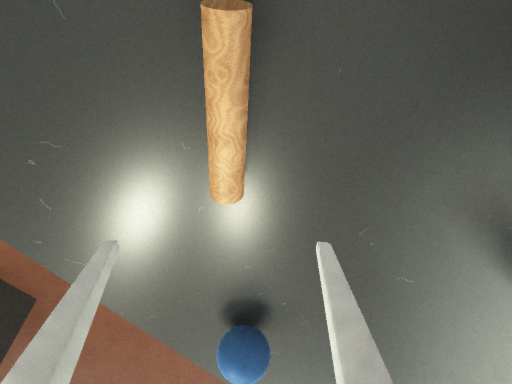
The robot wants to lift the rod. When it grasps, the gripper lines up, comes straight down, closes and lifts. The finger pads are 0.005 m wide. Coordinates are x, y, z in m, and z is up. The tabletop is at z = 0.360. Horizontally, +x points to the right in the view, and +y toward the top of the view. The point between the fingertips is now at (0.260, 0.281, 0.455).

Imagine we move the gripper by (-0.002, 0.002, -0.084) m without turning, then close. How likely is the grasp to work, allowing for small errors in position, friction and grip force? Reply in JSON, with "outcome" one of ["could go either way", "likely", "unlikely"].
{"outcome": "likely"}

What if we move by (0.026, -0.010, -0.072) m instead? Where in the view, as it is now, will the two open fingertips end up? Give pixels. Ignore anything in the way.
(215, 150) and (343, 150)

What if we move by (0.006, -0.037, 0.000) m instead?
(157, 299) and (319, 300)
